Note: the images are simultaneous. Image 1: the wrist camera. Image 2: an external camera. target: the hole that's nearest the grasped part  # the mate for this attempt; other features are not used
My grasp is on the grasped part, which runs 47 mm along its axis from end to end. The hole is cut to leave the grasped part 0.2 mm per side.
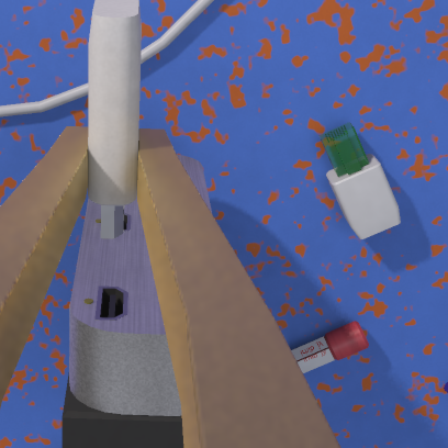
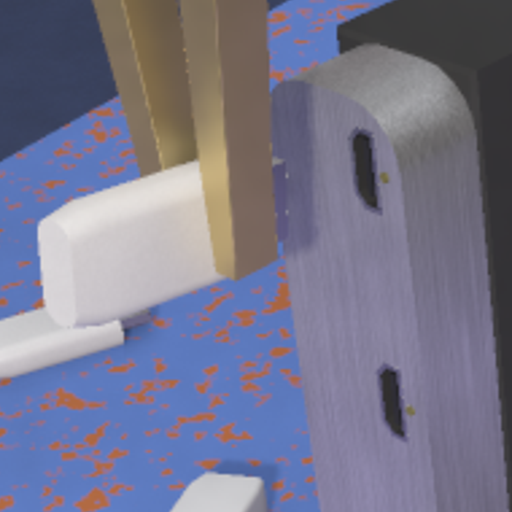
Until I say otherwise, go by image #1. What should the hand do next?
Swing the grasped part's back end 7 deg away from the camera, pivoting on its tip. Shift the grasped part 3.1 mm away from the camera. Then slide it straight in.
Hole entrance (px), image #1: (112, 302)
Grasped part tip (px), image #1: (112, 223)
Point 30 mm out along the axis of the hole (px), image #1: (115, 173)
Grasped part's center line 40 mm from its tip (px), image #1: (115, 38)
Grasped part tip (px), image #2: (279, 196)
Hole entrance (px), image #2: (364, 169)
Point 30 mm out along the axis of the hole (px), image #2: (236, 234)
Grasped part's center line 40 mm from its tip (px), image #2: (90, 262)
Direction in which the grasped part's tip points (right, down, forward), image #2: [0.67, -0.33, 0.66]
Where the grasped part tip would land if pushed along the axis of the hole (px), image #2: (363, 154)
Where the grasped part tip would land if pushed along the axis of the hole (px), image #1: (110, 309)
